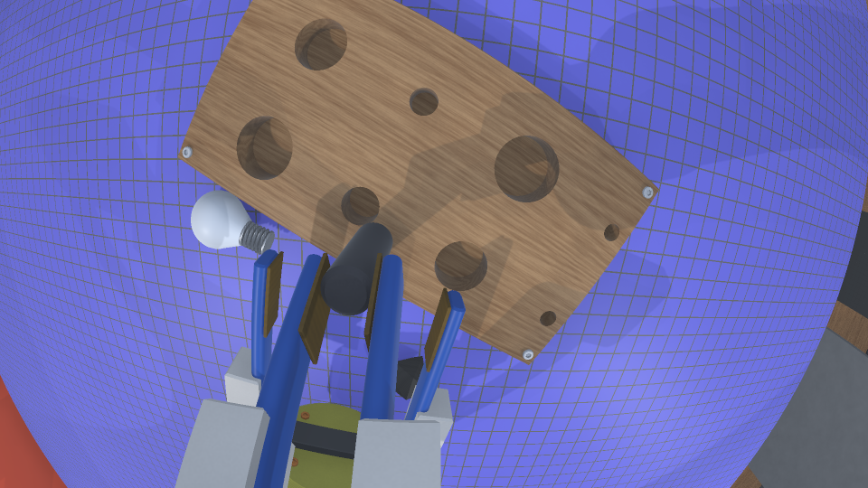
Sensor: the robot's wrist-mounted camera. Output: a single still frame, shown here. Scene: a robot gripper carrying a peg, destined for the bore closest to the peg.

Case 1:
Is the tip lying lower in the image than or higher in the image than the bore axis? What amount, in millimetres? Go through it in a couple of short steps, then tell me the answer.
Tip at [374, 239], bore at [360, 206]
Gap along the axis ≈ 1.5 mm
Pushed straight in, it lands at [374, 238]
Its miss has a component of 32.8 px down in the image
Scale that way ≈ 2.3 px/mm
Offset = 32.8 / 2.3 = 14.3 mm
=> Lower, 14.3 mm

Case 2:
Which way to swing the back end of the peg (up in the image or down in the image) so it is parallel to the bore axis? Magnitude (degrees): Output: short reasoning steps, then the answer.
Tip at [374, 239]
50 mm back along its center line: [348, 287]
If it were straight, that would be at [348, 287]
The difference has a component of 0.0 px down in the image
At about 3.1 px/mm, that's 0.0 / 3.1 = 0.0 mm
Its back end leans asin(0.0 / 50) = 0° that way
=> 0 degrees

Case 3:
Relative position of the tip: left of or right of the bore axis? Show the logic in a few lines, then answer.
Tip at [374, 239], bore at [360, 206]
Gap along the axis ≈ 1.5 mm
Pushed straight in, it lands at [374, 238]
Its miss has a component of 13.3 px right
Scale that way ≈ 2.31 px/mm
Offset = 13.3 / 2.31 = 5.8 mm
=> Right

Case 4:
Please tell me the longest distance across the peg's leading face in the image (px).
29 px

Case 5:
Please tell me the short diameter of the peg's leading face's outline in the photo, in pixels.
28 px

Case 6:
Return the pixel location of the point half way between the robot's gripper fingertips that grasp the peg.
[355, 271]

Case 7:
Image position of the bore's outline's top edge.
[359, 186]

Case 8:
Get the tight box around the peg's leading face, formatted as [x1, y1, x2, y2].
[360, 225, 388, 253]

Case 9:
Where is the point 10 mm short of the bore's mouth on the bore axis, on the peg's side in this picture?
[355, 211]

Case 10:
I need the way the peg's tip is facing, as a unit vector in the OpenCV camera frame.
[0.00, -0.29, 0.96]

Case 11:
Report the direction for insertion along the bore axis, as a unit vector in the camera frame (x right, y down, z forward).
[0.00, -0.29, 0.96]

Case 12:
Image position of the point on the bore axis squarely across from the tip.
[359, 207]
